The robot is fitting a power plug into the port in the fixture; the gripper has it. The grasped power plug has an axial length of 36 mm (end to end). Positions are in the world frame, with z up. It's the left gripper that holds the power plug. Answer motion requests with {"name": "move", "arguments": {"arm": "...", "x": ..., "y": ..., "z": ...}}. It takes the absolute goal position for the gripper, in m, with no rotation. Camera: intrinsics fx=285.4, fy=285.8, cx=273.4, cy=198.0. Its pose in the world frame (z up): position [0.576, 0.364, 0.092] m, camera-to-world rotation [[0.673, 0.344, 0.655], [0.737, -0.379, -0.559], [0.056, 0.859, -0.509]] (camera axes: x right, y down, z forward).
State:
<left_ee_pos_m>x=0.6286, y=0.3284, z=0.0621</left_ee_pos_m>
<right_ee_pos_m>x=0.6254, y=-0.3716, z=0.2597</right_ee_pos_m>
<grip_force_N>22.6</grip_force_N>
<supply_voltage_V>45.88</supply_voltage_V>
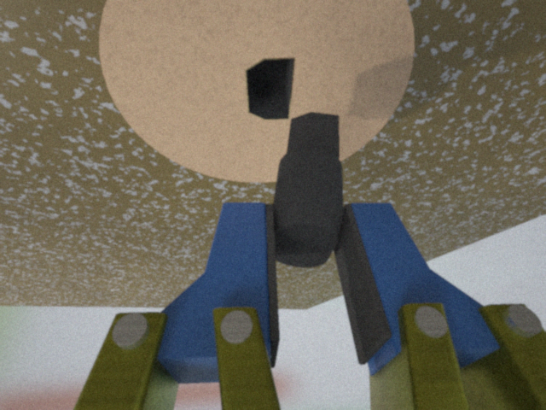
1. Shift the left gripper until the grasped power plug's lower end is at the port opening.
{"name": "move", "arguments": {"arm": "left", "x": 0.6154, "y": 0.3248, "z": 0.0487}}
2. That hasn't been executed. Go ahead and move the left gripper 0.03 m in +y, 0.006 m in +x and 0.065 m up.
{"name": "move", "arguments": {"arm": "left", "x": 0.6346, "y": 0.3584, "z": 0.1271}}
